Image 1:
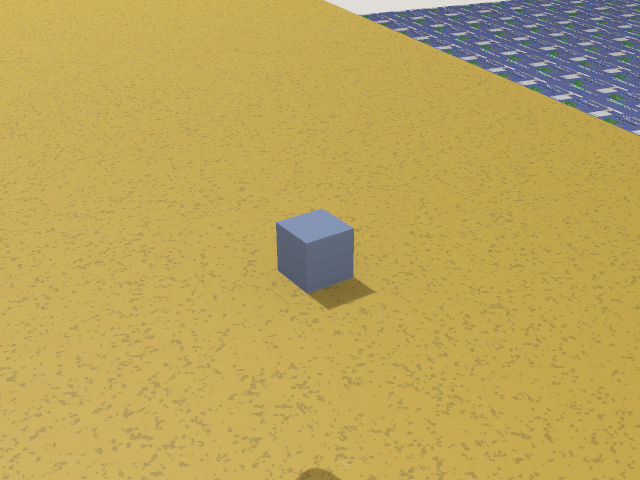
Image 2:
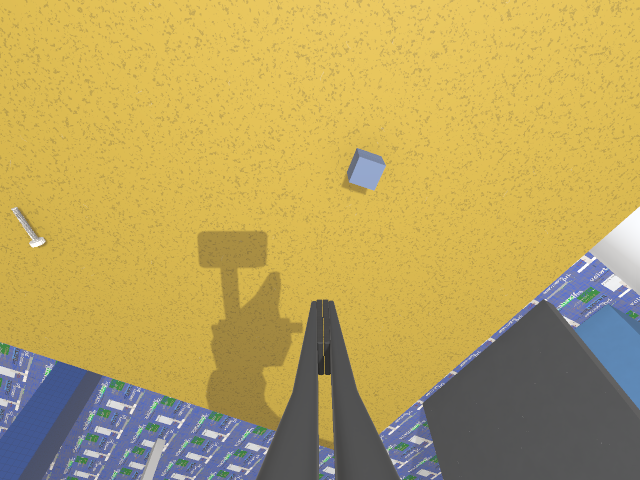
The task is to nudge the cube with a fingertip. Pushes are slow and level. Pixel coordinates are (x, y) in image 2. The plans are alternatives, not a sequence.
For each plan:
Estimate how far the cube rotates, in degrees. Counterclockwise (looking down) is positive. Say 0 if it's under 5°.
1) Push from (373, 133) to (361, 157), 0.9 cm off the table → 26
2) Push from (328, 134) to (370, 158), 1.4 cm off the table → -42
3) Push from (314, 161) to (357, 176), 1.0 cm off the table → 26
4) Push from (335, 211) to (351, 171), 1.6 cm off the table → -43
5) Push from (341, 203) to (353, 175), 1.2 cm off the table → -30
